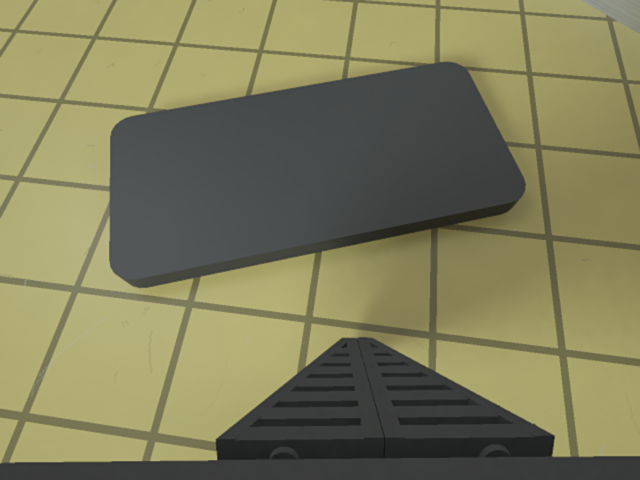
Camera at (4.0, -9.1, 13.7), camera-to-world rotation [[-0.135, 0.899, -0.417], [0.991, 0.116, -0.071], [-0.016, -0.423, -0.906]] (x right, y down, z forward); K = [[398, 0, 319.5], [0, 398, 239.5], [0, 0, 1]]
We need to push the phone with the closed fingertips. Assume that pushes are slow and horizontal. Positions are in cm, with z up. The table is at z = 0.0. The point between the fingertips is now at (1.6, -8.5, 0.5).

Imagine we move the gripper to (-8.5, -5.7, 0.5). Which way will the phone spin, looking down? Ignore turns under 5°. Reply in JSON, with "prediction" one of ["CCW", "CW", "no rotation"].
{"prediction": "CCW"}
